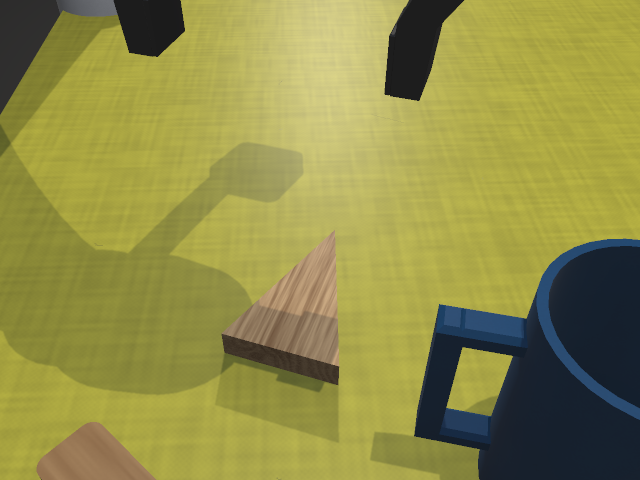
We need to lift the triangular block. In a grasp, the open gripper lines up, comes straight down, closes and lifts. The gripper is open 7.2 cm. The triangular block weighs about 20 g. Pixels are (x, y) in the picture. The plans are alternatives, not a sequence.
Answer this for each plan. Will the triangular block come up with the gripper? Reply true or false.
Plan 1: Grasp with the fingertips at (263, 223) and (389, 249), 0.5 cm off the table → true
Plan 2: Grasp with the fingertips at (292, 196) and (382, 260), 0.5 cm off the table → false
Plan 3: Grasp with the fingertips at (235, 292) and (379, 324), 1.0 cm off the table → true
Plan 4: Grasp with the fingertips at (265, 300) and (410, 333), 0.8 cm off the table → false
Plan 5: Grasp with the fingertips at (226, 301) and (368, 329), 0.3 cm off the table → true
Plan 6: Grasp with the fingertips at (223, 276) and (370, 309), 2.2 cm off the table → false
